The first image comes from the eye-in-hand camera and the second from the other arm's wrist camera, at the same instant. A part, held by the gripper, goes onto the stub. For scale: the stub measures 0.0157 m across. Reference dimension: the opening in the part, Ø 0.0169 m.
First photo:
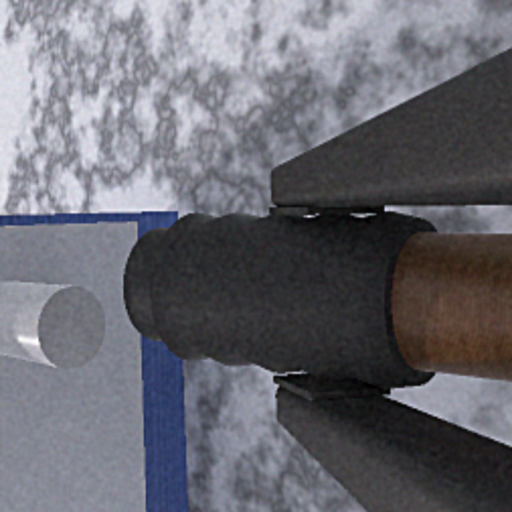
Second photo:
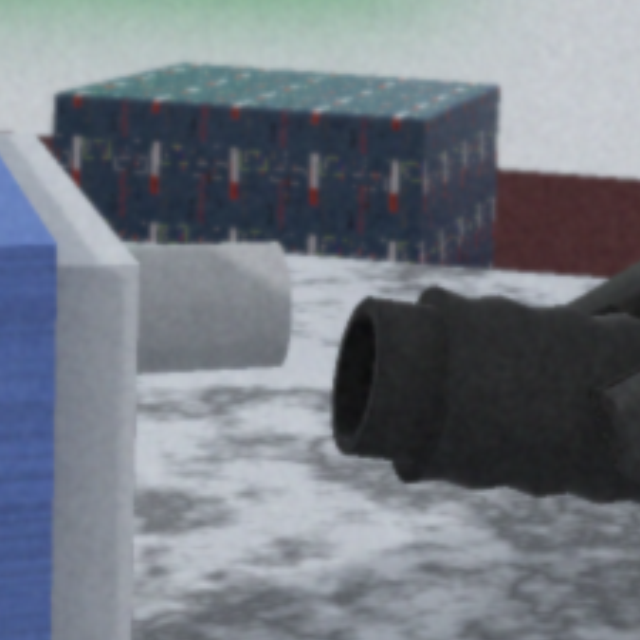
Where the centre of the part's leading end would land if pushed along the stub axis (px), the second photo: (260, 380)
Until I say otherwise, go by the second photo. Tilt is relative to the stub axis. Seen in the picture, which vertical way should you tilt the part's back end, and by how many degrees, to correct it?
Up, 10°
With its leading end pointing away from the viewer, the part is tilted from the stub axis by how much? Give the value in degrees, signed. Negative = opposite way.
-1
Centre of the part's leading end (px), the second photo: (354, 375)
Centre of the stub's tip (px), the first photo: (72, 327)
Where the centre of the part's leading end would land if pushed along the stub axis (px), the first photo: (120, 281)
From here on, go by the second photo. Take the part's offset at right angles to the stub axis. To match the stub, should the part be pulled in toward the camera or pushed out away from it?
Pulled in
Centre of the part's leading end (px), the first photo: (159, 283)
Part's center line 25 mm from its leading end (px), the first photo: (271, 290)
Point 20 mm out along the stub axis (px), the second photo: (430, 298)
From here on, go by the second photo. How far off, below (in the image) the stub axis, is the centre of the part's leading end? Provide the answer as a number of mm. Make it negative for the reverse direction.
+10
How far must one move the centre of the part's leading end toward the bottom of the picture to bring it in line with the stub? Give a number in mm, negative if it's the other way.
-10
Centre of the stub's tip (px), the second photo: (277, 304)
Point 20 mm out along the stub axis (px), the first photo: (135, 337)
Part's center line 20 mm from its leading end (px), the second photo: (496, 393)
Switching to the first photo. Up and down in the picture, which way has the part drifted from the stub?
Up
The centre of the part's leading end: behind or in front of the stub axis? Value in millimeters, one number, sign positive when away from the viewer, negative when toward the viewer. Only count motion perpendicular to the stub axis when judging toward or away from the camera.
+10
